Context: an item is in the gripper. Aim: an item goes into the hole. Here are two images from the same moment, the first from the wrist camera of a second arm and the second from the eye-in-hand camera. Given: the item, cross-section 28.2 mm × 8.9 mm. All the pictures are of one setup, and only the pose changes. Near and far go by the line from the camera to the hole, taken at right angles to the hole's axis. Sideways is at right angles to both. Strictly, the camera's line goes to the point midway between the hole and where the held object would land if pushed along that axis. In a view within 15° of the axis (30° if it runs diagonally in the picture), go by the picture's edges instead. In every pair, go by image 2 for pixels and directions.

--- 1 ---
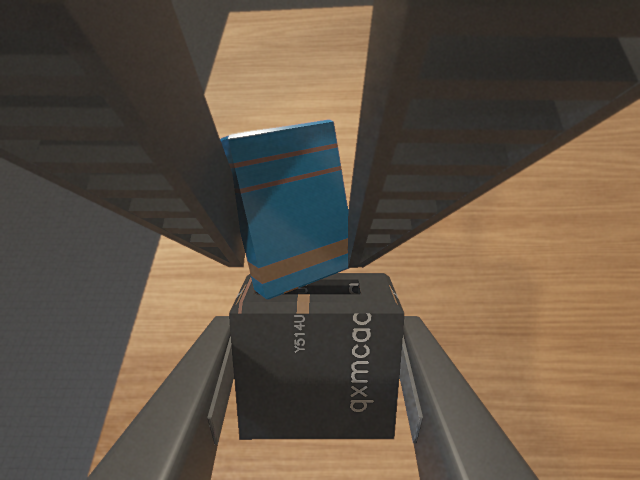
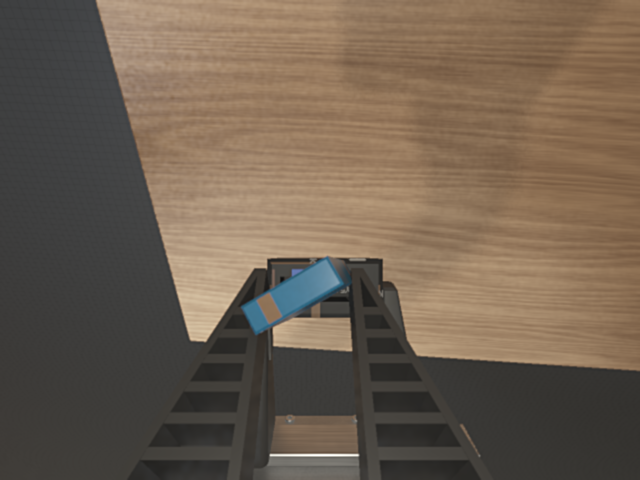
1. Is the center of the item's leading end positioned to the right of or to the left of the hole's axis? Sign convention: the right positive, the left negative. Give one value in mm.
-0.2

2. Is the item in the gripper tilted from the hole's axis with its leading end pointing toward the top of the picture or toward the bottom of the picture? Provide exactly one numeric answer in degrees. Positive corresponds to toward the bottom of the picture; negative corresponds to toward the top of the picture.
+3

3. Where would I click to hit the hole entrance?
(318, 289)

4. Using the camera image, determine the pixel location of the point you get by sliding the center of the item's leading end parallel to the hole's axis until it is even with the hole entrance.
(317, 289)

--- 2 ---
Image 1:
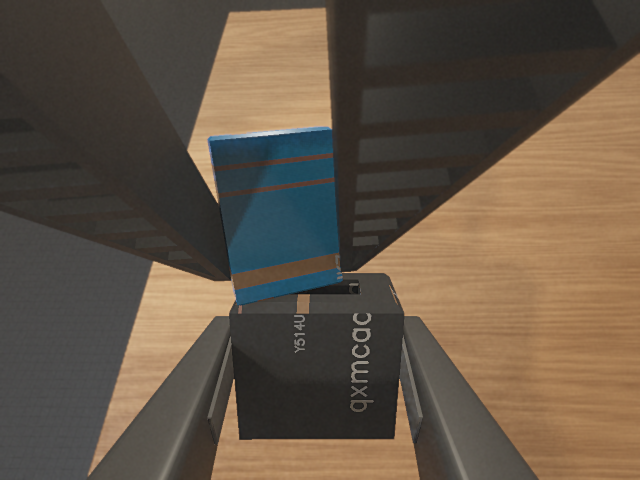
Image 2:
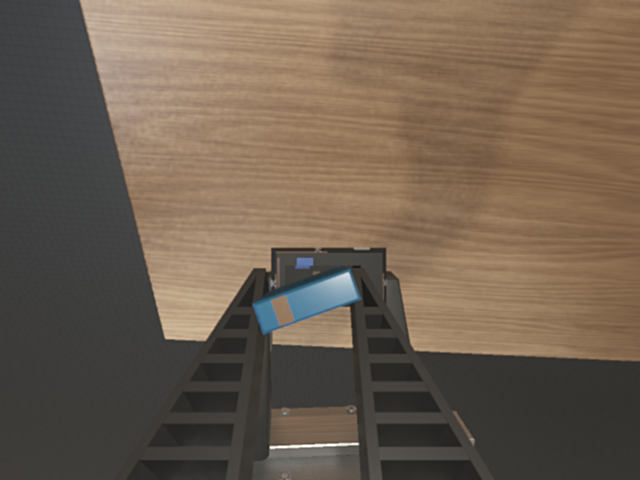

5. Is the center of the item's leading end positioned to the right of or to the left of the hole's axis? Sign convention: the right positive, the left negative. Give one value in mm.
-5.2

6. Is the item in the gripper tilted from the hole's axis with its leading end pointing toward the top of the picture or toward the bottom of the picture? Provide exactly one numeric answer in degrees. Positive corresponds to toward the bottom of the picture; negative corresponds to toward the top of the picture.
0

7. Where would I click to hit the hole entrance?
(323, 278)

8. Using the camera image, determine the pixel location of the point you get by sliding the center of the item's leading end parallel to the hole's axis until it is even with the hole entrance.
(309, 288)

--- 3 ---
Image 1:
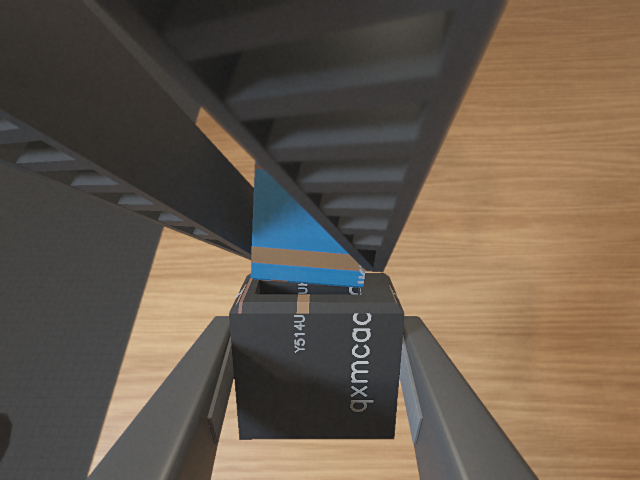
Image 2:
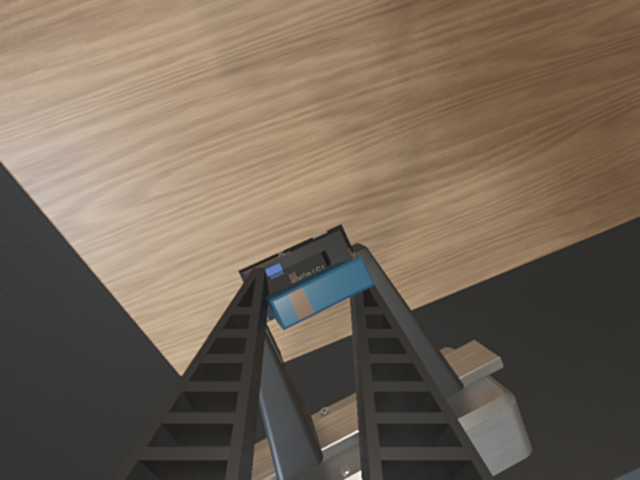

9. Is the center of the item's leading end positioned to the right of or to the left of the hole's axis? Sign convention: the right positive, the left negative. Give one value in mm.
+2.5

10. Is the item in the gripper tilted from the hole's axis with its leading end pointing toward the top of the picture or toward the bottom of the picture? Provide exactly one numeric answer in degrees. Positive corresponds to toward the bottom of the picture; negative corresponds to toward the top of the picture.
+2

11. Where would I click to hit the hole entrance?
(296, 276)

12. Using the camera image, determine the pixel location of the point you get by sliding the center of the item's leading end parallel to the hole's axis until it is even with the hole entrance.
(303, 290)

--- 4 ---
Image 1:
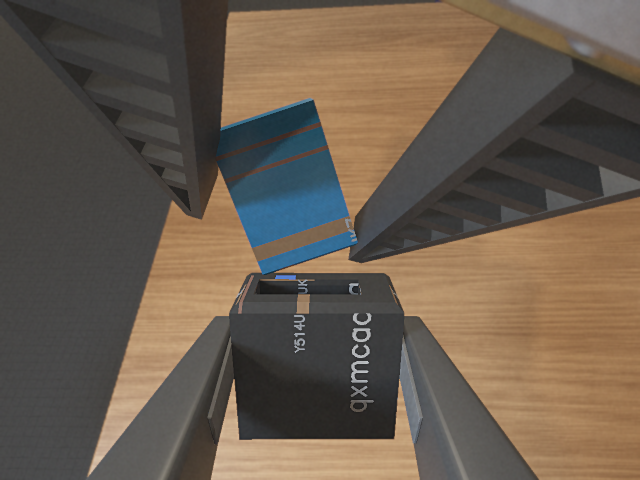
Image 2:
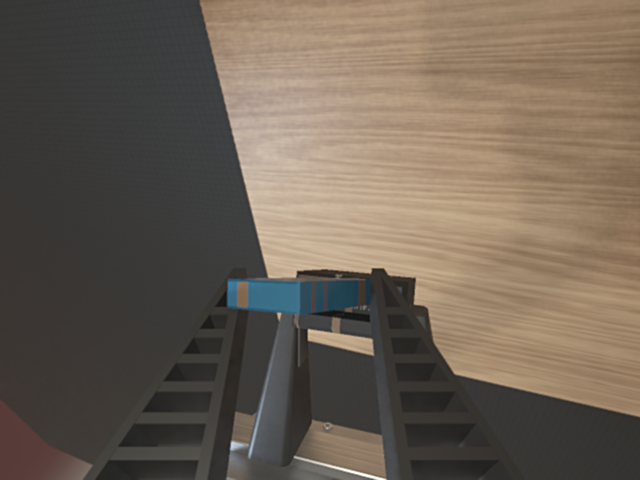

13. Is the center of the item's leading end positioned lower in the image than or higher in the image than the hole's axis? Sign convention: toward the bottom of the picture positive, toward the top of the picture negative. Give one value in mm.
-5.8

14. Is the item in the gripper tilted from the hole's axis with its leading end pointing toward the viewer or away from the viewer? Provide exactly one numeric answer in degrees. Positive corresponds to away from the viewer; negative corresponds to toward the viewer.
-17

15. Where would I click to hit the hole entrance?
(339, 305)

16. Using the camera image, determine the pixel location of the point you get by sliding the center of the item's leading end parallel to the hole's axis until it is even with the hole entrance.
(342, 288)

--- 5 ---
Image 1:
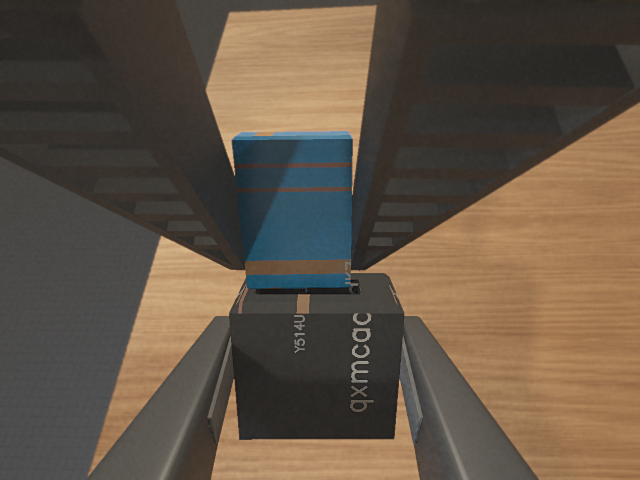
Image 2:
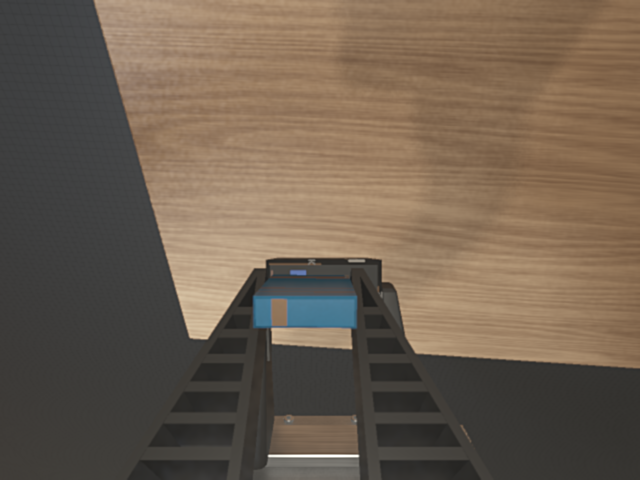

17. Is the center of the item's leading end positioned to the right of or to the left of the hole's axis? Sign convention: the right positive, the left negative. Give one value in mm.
-2.4

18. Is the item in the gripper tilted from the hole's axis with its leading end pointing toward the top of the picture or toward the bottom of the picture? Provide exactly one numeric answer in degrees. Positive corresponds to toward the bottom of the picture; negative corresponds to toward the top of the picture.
-5

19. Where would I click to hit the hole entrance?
(316, 290)

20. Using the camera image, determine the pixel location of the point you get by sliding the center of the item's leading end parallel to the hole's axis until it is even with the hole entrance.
(310, 286)

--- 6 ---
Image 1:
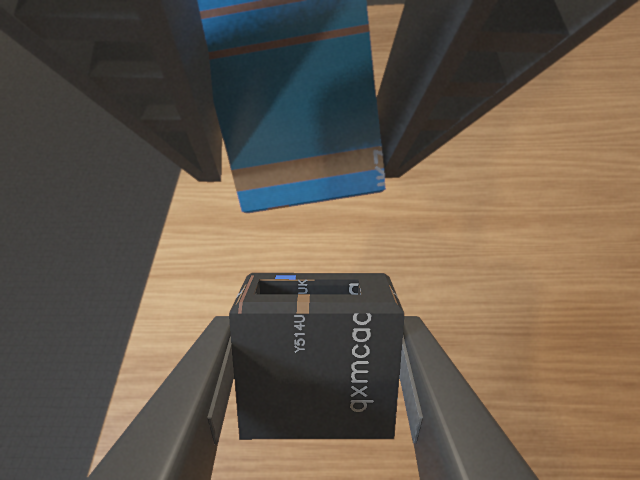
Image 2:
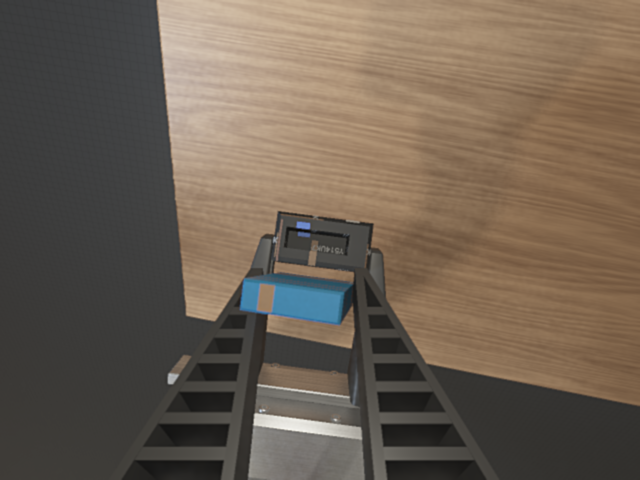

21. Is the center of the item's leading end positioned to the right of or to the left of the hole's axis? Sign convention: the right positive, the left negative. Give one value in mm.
-0.5

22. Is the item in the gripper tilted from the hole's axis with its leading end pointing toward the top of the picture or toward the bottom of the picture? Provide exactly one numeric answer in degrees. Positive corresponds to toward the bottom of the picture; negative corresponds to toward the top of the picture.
-3

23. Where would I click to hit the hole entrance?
(316, 240)

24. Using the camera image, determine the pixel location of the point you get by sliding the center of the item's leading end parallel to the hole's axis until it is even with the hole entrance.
(315, 286)
